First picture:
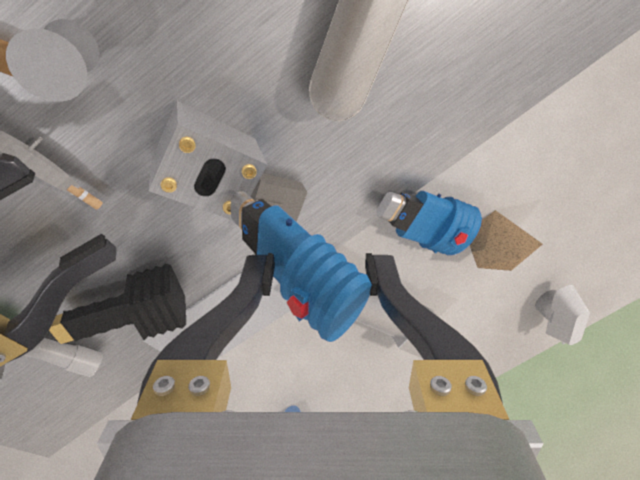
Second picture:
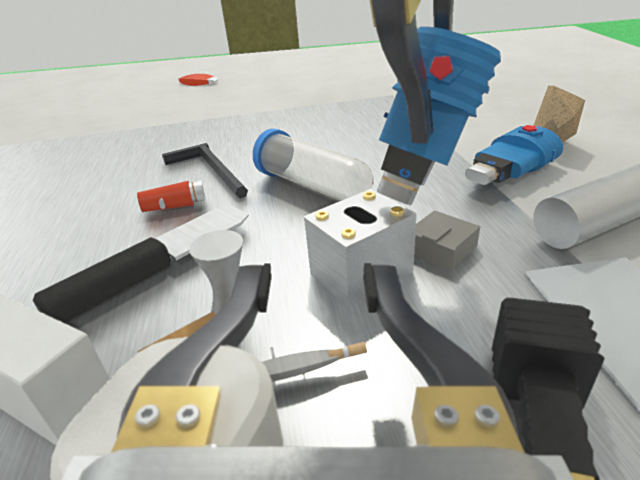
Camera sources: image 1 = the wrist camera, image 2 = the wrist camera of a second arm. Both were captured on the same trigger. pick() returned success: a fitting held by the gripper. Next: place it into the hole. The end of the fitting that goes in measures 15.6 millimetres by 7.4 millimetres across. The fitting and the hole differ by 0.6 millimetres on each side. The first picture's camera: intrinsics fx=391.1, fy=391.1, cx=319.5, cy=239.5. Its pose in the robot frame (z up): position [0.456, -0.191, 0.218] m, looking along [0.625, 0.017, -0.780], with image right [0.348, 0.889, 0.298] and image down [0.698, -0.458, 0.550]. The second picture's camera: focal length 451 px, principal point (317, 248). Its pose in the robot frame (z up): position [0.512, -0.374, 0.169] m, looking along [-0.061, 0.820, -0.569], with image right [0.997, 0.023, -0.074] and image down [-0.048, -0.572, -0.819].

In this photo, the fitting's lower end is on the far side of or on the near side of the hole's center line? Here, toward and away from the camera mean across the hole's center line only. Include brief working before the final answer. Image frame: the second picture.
The second picture: tip at (393, 198), hole at (360, 215)
The first picture: tip at (238, 206), hole at (209, 177)
Let g be the gap along the axis, d the offset away from the second picture's camera, and s the offset to the right in the second picture
s ≈ 13.6 mm
In the second picture it looks 6.2 mm out along the axis: 0.86 g + 0.51 d - 0.02 s = 6.2
In the first picture it looks 8.8 mm across the axis (right is positive): 0.96 d + 0.28 s = 8.8
Solving: g = 4.4 mm, d = 5.2 mm
Answer: Far side
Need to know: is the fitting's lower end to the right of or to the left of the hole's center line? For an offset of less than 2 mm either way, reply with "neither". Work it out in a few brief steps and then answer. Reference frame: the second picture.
Tip at (393, 198), hole at (360, 215)
Gap along the axis ≈ 4.5 mm
Pushed straight in, it lands at (393, 208)
Its miss has a component of 33.5 px right
Scale that way ≈ 2.46 px/mm
Offset = 33.5 / 2.46 = 13.6 mm
Answer: Right
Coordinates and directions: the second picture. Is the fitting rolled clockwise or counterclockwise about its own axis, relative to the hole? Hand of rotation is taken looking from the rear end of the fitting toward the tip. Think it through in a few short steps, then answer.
Across its tip, its midline runs from (377, 192) to (410, 205)
Matched to the hole, that would run from (381, 192) to (406, 204)
So it's rolled about 31° counterclockwise
Answer: Counterclockwise
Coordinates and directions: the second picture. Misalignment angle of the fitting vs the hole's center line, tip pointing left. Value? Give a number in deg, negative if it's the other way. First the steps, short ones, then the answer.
Tip at (393, 198)
50 mm back along its center line: (444, 75)
If it were straight, that would be at (397, 70)
The difference has a component of 52.0 px right
At about 2.83 px/mm, that's 52.0 / 2.83 = 18.4 mm
Its rear end leans asin(18.4 / 50) = 22° that way, so its tip points left
Answer: +22
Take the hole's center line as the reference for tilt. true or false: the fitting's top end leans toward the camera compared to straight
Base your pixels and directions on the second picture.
false
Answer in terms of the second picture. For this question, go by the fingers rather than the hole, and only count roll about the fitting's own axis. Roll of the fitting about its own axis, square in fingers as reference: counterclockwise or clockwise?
Clockwise
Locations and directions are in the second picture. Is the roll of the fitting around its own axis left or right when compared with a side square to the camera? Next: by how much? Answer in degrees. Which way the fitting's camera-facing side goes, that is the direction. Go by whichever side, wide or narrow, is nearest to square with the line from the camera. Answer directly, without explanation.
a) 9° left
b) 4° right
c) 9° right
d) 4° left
a
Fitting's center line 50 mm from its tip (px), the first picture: (322, 288)
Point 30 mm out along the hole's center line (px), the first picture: (217, 217)
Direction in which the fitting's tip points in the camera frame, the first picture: [-0.68, -0.61, 0.42]
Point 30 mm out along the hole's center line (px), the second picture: (358, 145)
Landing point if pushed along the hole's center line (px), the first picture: (236, 200)
